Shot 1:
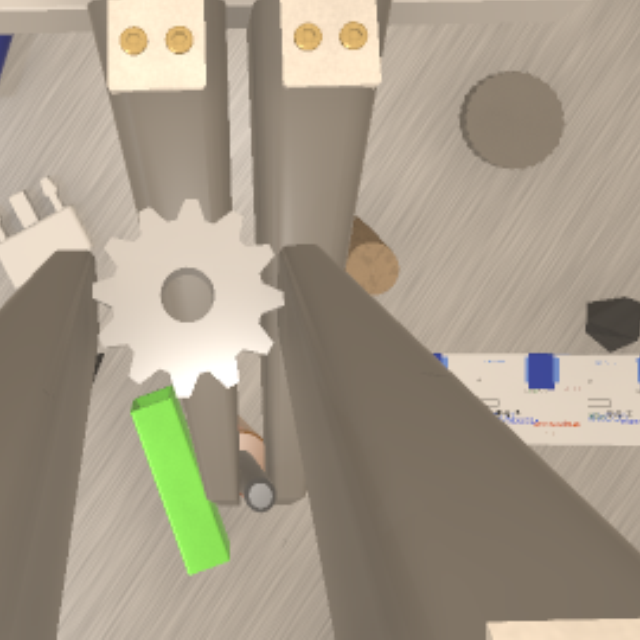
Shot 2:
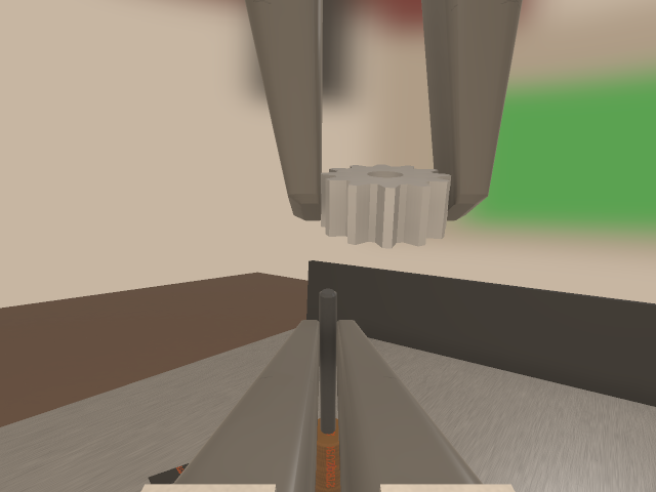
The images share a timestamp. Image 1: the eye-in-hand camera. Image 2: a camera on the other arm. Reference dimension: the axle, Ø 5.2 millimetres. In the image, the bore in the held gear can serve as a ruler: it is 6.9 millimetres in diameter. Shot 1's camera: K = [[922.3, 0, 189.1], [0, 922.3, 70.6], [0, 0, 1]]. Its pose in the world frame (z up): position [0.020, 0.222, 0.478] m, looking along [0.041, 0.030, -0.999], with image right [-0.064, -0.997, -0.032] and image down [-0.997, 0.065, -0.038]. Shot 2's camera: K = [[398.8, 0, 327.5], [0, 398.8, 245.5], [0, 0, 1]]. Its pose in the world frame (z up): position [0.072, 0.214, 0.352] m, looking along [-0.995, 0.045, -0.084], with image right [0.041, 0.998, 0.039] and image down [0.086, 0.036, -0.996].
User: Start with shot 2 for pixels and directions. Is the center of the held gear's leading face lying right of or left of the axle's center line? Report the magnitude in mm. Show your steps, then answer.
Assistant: Leading end at [382, 226], axle at [327, 291]
Gap along the axis ≈ 28.6 mm
Pushed straight on, it lands at [376, 348]
Its miss has a component of 48.8 px right
Scale that way ≈ 3.9 px/mm
Offset = 48.8 / 3.9 = 12.5 mm
=> Right, 12.5 mm
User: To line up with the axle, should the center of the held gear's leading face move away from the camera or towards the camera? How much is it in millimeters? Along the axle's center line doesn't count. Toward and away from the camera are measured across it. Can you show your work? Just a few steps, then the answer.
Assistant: Leading end at [382, 226], axle at [327, 291]
Gap along the axis ≈ 28.6 mm
Pushed straight on, it lands at [376, 348]
Its miss has a component of 55.0 px towards the camera
Scale that way ≈ 1.99 px/mm
Offset = 55.0 / 1.99 = 27.6 mm
=> Away, 27.6 mm
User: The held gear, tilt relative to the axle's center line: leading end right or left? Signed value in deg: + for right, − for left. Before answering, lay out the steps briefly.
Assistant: Leading end at [382, 226]
10 mm back along its center line: [385, 176]
If it were straight, that would be at [385, 176]
The difference has a component of 0.0 px right
At about 5.29 px/mm, that's 0.0 / 5.29 = 0.0 mm
Its tail end leans asin(0.0 / 10) = 0° that way
=> 0
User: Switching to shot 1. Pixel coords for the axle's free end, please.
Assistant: [260, 495]
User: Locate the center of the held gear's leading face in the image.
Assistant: [187, 300]
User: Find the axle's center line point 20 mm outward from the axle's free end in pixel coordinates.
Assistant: [271, 514]
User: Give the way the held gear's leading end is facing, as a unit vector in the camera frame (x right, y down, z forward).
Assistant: [0.00, 0.30, 0.95]
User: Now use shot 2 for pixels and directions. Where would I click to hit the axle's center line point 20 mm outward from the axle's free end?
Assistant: [327, 225]
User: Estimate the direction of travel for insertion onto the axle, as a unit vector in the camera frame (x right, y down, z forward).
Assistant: [0.00, 0.94, 0.35]
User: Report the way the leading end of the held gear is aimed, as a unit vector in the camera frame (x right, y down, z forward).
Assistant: [0.00, 0.94, 0.35]
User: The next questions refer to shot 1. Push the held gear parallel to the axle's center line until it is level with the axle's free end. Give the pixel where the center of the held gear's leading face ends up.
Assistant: [187, 312]
